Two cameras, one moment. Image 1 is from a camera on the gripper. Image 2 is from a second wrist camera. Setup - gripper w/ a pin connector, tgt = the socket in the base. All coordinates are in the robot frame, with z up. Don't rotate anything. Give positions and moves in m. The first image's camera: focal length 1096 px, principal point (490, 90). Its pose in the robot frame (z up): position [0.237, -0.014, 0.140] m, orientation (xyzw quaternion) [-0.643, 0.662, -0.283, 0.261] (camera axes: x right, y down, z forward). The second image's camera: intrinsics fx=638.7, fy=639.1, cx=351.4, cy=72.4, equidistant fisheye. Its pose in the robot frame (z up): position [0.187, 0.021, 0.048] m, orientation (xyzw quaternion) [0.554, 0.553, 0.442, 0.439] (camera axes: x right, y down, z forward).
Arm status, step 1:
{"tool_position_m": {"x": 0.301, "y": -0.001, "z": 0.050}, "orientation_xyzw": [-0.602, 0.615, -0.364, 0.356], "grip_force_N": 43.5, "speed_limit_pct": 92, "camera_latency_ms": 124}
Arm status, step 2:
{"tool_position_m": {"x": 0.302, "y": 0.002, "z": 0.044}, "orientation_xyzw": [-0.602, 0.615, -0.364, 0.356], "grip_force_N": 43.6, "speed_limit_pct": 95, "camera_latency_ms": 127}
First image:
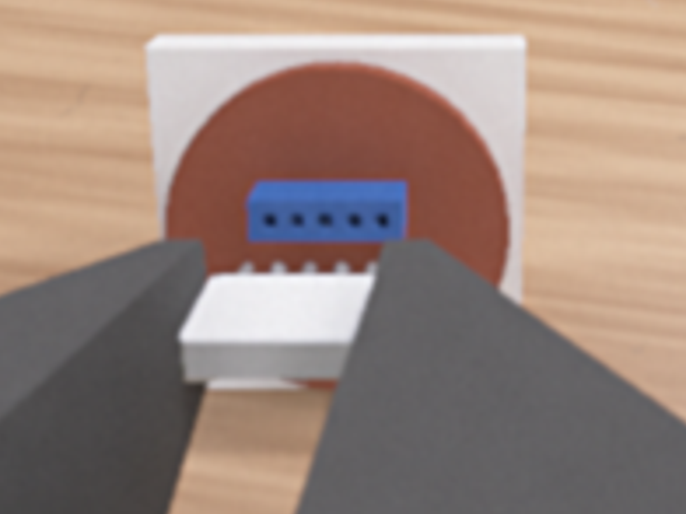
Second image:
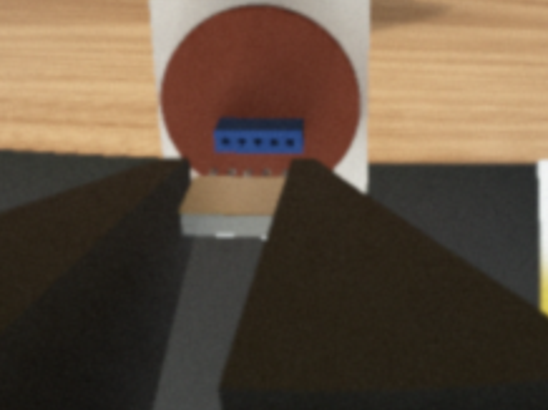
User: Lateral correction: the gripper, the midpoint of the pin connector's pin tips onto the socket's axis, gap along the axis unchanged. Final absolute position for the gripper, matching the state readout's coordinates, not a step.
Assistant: {"x": 0.302, "y": 0.002, "z": 0.044}
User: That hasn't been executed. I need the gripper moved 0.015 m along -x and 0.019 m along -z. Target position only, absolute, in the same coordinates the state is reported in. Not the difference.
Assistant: {"x": 0.287, "y": 0.002, "z": 0.025}
